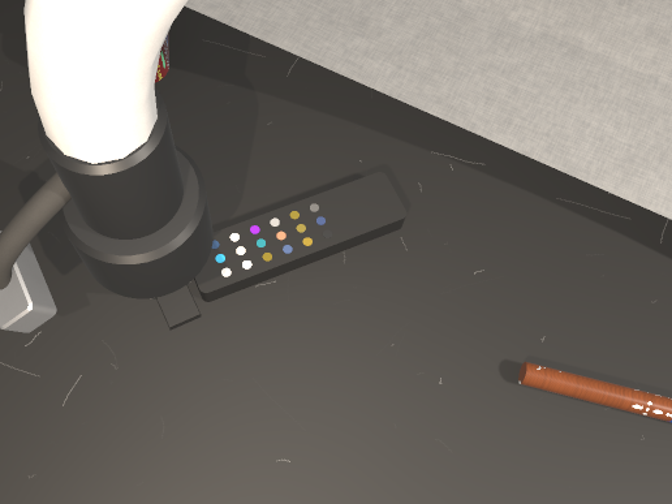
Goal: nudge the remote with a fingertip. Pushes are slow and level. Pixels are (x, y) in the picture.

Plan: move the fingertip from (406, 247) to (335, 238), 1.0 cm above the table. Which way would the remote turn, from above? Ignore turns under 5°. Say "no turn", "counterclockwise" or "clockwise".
counterclockwise
